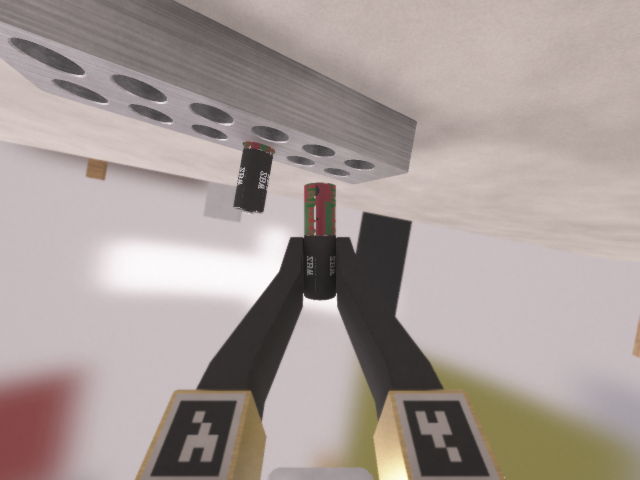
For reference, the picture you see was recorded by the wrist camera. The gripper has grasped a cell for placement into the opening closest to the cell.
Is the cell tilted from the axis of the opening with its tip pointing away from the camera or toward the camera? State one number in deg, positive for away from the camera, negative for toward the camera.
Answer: -2
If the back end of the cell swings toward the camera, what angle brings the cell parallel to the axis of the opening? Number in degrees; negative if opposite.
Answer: 2
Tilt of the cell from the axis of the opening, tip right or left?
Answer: Left
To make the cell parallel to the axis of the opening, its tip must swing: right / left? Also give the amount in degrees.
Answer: Right, 10°
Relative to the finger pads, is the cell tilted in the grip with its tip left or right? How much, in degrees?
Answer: 0°
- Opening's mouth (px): (318, 151)
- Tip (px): (319, 185)
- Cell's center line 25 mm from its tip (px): (319, 241)
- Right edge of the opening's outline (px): (335, 154)
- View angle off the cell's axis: 81°
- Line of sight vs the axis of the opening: 71°
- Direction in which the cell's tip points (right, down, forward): [0.00, -1.00, -0.05]
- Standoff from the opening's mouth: 15 mm
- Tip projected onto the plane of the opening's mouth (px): (325, 152)
